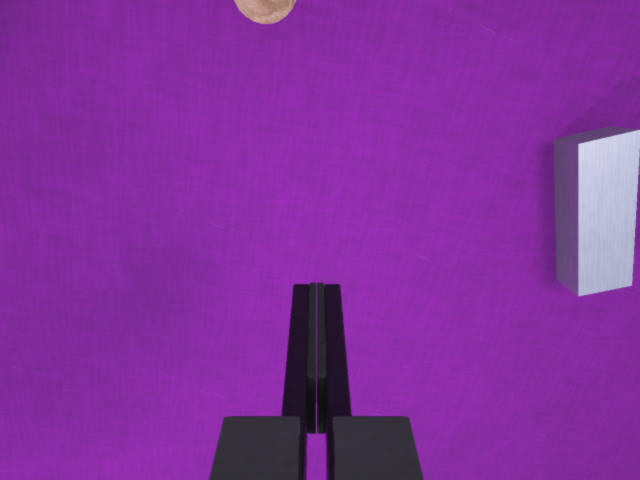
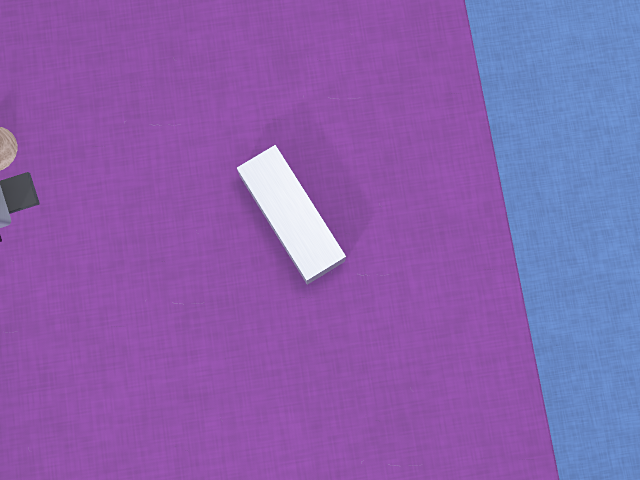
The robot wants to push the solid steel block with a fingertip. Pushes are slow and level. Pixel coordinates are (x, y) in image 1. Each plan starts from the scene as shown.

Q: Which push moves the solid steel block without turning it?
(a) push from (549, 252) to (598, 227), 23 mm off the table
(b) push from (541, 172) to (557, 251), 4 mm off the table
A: (b)

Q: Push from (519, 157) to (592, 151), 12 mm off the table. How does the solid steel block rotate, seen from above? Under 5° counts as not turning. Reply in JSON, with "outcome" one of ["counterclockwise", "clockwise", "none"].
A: {"outcome": "clockwise"}

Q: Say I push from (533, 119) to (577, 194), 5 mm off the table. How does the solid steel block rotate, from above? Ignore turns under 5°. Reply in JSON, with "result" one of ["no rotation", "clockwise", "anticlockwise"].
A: {"result": "clockwise"}

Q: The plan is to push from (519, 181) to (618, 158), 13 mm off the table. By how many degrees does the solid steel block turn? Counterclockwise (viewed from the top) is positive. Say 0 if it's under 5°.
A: -36

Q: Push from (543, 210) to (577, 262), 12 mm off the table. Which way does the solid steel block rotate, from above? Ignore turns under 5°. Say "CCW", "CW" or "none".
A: CCW

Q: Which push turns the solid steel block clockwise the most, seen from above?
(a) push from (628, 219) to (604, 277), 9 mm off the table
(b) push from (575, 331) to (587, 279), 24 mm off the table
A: (a)
